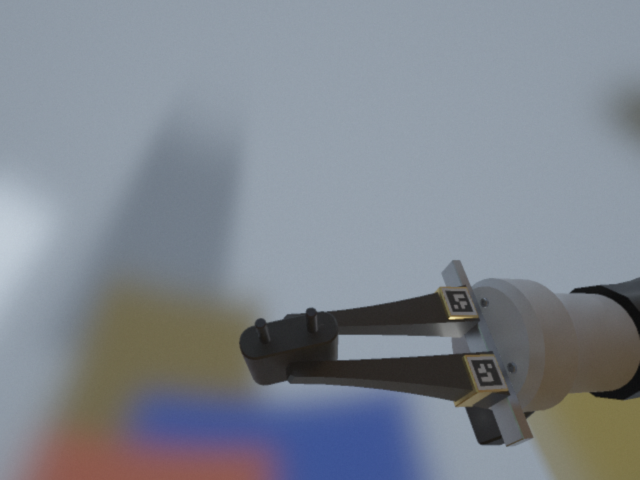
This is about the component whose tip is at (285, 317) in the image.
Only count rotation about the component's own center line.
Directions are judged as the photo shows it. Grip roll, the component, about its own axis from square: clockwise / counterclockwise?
counterclockwise

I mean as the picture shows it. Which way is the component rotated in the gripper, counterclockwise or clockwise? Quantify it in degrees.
counterclockwise, 4°
